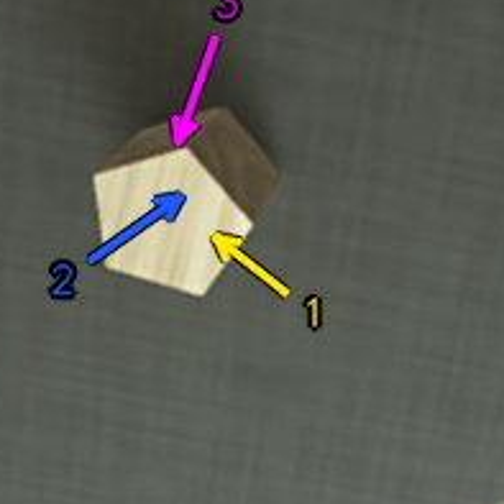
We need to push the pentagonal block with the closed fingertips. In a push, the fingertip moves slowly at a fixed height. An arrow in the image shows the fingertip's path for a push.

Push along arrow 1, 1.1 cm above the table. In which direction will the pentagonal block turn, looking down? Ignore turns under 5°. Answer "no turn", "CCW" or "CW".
CW
